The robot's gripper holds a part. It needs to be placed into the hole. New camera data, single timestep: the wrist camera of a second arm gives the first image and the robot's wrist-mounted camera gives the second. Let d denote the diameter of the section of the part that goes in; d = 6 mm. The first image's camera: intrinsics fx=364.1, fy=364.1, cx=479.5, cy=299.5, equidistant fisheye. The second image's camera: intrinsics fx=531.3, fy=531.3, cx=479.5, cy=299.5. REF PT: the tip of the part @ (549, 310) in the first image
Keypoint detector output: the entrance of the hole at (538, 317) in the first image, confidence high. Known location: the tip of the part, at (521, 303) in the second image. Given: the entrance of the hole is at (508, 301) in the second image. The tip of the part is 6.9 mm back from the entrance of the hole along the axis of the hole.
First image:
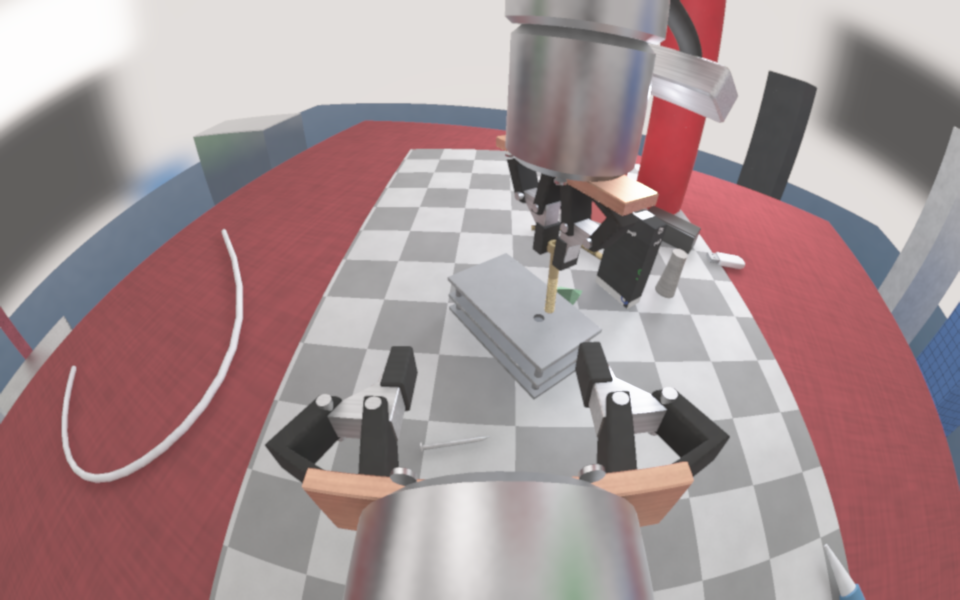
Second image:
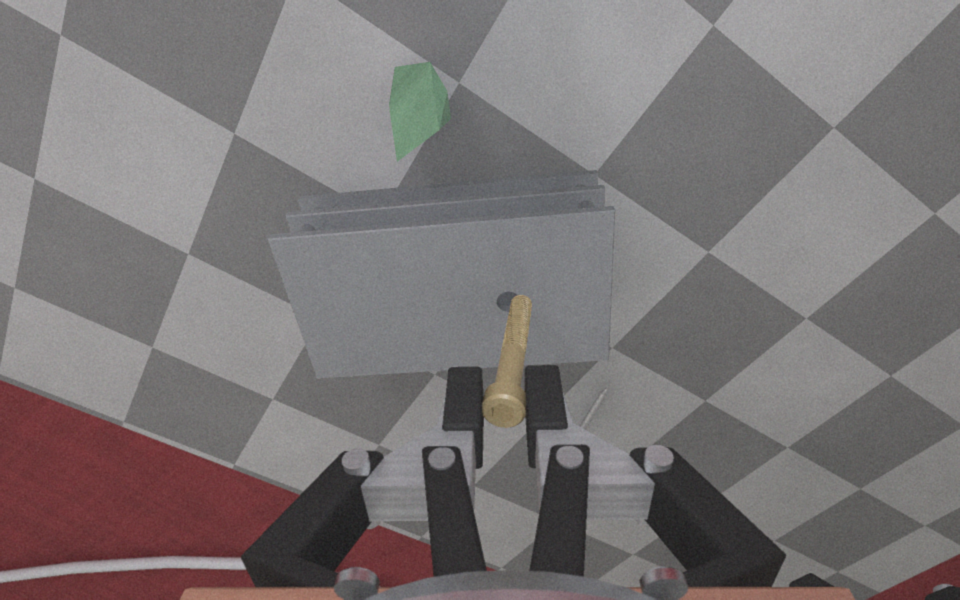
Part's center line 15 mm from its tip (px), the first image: (551, 289)
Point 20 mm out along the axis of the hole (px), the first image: (543, 293)
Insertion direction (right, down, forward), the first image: [-0.02, 0.74, 0.68]
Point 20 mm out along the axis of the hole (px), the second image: (510, 344)
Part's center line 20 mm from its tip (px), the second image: (514, 345)
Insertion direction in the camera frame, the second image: [0.02, -0.55, 0.84]
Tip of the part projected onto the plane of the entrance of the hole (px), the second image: (520, 290)
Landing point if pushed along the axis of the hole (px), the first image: (547, 319)

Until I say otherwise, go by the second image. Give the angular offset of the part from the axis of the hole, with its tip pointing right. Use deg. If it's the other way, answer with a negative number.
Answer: 7

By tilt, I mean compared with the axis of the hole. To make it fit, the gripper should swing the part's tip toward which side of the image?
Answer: Left

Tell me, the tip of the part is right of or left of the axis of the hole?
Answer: Right

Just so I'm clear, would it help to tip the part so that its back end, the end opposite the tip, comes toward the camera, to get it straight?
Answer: No

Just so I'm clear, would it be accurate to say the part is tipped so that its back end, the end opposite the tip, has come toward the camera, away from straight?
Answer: Yes

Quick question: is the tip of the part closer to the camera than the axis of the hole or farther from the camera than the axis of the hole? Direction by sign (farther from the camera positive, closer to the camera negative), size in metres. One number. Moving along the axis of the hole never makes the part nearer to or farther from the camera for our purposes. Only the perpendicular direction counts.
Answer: -0.004

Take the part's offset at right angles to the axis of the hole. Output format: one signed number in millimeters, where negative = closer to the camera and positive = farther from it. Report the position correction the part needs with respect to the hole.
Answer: 4

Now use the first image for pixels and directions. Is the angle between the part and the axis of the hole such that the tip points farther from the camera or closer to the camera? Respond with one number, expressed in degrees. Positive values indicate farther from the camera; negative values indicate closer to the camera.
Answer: -7

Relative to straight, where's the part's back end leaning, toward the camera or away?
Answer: It's leaning away from the camera.
